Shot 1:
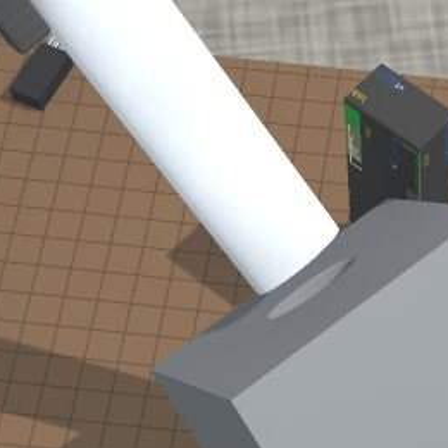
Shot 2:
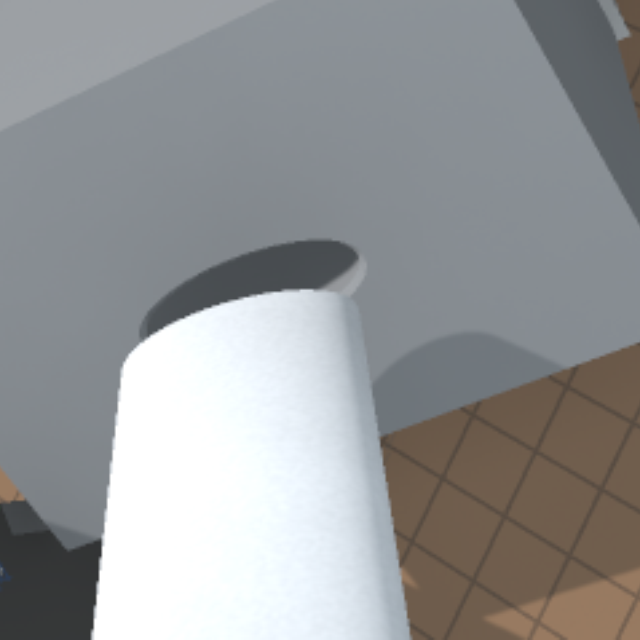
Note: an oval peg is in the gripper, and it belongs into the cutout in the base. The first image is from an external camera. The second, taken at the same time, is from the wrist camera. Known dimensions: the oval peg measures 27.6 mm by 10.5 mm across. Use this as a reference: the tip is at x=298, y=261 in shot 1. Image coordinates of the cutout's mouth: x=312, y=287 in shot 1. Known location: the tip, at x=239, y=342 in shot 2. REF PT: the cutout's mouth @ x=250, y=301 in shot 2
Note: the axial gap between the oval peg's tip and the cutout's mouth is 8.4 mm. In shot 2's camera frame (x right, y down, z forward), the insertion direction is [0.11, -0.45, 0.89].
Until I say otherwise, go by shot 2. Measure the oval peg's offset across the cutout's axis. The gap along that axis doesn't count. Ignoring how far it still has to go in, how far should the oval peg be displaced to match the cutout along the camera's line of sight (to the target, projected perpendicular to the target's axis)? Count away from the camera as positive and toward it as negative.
+0.7 mm
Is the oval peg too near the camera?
Yes
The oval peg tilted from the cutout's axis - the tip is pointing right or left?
Left
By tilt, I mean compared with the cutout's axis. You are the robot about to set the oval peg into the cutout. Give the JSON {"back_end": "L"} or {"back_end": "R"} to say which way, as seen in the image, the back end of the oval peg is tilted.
{"back_end": "R"}
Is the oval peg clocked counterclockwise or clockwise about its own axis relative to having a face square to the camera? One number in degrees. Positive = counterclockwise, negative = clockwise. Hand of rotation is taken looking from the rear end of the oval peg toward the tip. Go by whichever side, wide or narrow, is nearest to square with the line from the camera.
18
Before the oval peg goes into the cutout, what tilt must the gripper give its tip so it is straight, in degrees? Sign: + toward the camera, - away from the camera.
+8°
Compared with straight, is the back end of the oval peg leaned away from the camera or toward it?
Toward the camera
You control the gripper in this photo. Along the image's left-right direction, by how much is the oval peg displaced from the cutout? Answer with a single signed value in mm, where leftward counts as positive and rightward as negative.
+0.6 mm
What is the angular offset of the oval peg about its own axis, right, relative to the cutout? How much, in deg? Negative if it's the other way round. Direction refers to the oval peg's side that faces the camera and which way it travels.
11
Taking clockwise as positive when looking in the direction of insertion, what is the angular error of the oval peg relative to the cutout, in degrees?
11°
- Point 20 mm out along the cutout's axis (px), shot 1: x=274, y=223
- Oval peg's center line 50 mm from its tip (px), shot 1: x=183, y=110
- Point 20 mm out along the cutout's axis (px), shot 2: x=235, y=420
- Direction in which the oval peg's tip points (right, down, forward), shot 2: [0.02, -0.33, 0.94]
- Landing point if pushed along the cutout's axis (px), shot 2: x=245, y=295
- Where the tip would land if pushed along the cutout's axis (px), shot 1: x=313, y=287
